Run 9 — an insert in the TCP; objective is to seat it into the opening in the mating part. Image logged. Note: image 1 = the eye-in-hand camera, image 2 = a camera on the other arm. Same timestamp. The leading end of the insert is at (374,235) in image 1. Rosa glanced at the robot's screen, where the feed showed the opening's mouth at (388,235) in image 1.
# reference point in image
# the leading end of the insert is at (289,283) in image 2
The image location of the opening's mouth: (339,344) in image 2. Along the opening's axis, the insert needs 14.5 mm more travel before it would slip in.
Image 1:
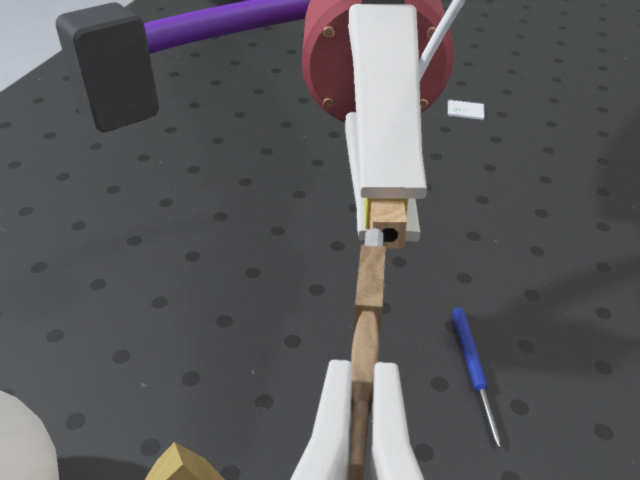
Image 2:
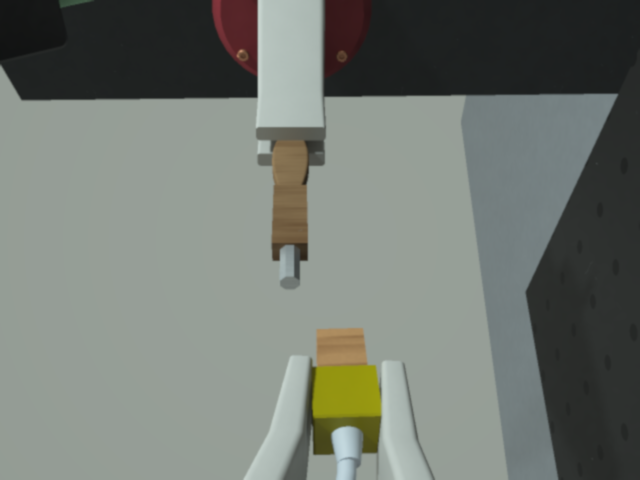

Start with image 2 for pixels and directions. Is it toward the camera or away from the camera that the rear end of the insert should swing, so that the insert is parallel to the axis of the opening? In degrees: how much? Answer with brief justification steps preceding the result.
Leading end at (289,283)
50 mm back along its center line: (290,157)
If it were straight, that would be at (289,170)
The difference has a component of 13.5 px toward the camera
At about 2.88 px/mm, that's 13.5 / 2.88 = 4.7 mm
Its rear end leans asin(4.7 / 50) = 5° that way, so its leading end points away from the camera
So: Away, 5°

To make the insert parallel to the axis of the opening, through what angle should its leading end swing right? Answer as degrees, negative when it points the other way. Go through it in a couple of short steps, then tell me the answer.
Leading end at (289,283)
50 mm back along its center line: (290,157)
If it were straight, that would be at (289,170)
The difference has a component of 2.0 px right
At about 3.35 px/mm, that's 2.0 / 3.35 = 0.6 mm
Its rear end leans asin(0.6 / 50) = 1° that way, so its leading end points left
So: 1

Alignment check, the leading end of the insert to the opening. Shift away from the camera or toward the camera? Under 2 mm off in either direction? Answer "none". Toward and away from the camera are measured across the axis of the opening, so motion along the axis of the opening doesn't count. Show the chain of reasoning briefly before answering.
Image 2: leading end at (289,283), opening at (339,344)
Image 1: leading end at (374,235), opening at (388,235)
Let g be the gap along the axis, d the offset away from image 2's camera, and s the offset to the right in image 2
s ≈ -10.9 mm
In image 2 it looks 15.2 mm out along the axis: 0.75 g - 0.66 d - 0.03 s = 15.2
In image 1 it looks -4.0 mm across the axis (right is positive): 0.98 d - 0.18 s = -4.0
Solving: g = 14.5 mm, d = -6.1 mm
So: Away
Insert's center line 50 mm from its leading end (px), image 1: (363,374)
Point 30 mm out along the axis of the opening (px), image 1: (396,302)
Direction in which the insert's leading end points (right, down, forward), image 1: [0.11, -0.62, 0.78]
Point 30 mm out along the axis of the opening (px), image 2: (332,258)
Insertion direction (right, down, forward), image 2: [0.04, 0.62, -0.78]
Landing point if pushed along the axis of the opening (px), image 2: (289,327)
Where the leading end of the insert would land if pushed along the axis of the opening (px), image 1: (372,205)

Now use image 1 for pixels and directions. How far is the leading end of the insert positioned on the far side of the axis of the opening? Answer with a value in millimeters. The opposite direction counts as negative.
-11.7
